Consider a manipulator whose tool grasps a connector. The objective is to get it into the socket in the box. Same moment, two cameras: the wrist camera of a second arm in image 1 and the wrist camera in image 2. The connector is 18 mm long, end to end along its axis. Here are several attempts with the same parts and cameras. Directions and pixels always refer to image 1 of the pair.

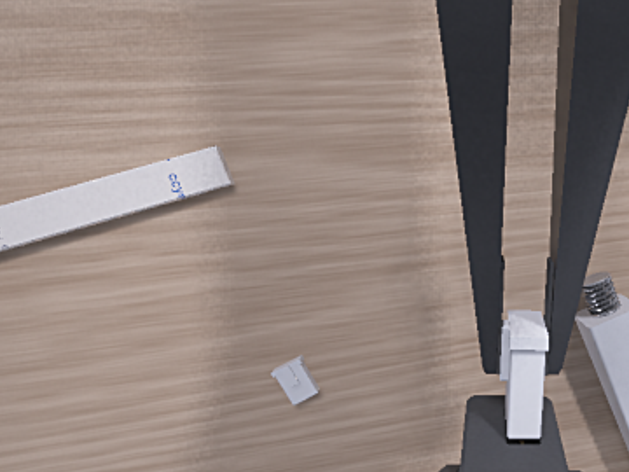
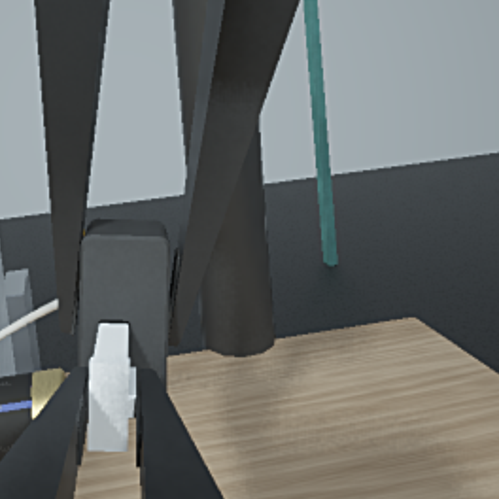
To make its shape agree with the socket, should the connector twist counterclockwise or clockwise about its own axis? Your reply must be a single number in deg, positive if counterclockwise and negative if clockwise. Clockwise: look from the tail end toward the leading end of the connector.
0.0
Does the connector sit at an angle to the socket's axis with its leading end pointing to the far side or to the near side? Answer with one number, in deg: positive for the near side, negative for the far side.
0.0
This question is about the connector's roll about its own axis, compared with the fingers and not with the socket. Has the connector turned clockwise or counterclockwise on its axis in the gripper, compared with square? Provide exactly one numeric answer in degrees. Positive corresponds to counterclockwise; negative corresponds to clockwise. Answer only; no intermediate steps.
0.0

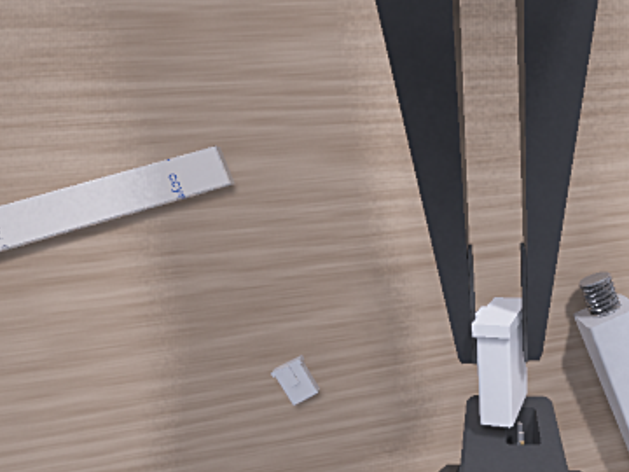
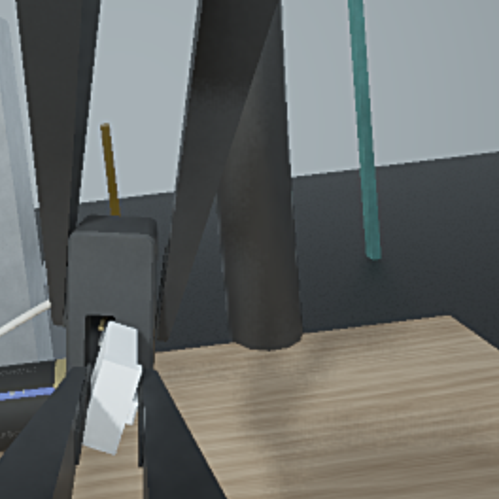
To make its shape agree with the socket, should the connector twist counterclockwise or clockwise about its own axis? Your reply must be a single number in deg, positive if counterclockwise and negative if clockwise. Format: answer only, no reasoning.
15.8
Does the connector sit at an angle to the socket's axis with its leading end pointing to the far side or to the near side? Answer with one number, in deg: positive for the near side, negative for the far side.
-1.4
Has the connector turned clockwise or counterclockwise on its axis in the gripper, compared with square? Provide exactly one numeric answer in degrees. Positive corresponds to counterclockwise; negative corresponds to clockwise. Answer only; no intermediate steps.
-15.8

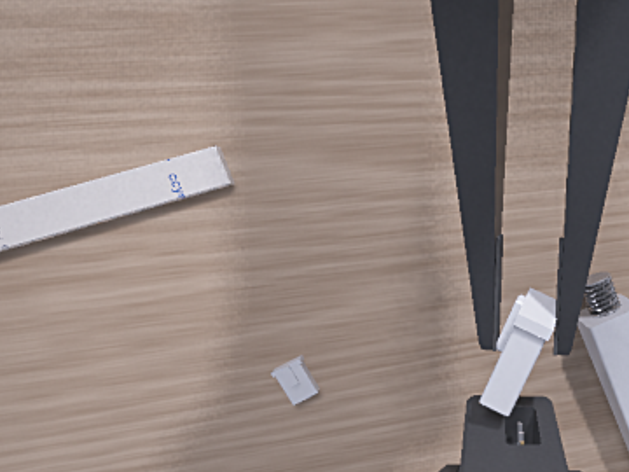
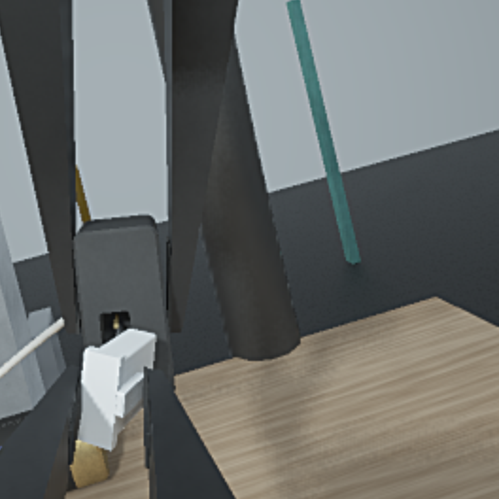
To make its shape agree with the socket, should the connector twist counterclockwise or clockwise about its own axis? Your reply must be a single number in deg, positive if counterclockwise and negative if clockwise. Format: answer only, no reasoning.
11.7
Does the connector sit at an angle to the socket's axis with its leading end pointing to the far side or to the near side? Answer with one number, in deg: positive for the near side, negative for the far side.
-5.8
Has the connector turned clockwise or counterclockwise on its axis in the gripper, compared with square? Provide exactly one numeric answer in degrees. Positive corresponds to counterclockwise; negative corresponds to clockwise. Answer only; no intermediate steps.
-4.7
